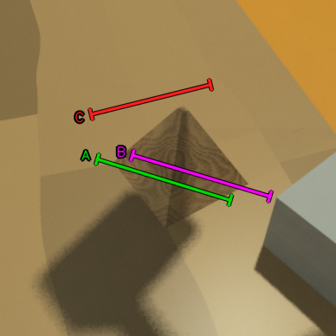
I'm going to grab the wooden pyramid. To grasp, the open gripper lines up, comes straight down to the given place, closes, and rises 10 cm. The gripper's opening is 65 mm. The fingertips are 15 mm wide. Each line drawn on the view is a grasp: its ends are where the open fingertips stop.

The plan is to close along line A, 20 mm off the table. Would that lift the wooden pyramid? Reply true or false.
false
